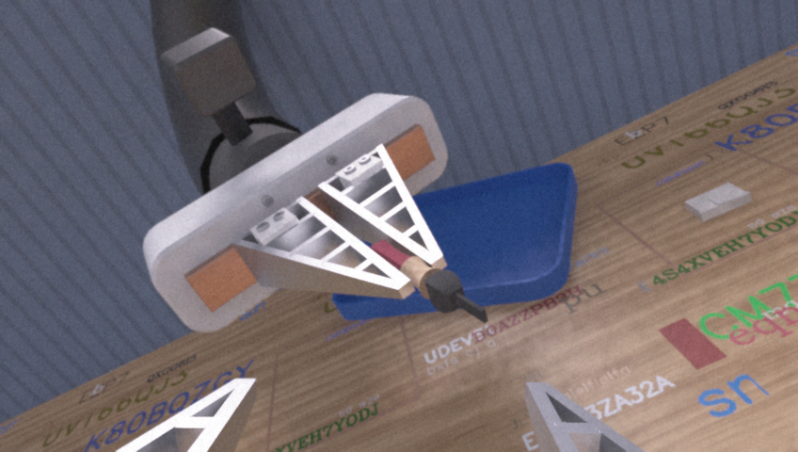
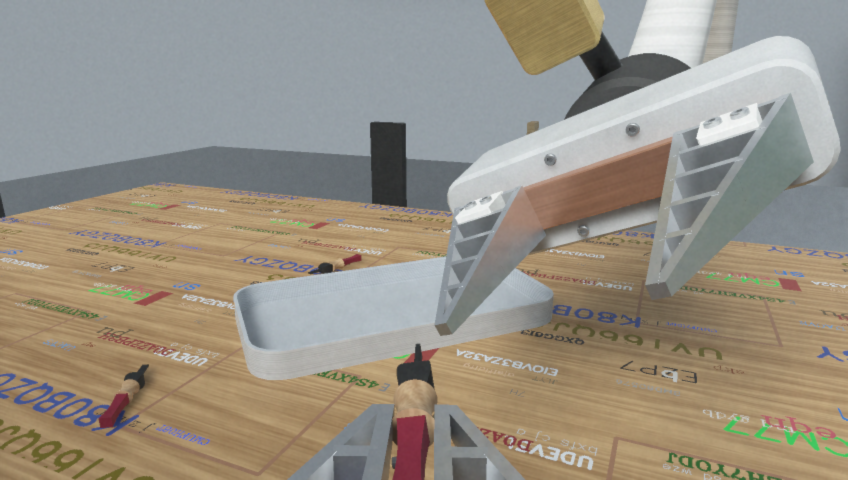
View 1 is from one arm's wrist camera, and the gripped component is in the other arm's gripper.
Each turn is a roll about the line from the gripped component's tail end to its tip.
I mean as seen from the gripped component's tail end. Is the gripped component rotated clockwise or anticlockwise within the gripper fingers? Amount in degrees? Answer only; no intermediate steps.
Anticlockwise, 8 degrees

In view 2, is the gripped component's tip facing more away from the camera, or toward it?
Away

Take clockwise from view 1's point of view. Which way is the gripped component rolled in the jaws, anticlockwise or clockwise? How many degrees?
Clockwise, 8 degrees

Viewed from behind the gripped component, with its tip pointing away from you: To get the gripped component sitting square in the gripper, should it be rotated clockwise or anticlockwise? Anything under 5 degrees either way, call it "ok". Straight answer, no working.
Clockwise
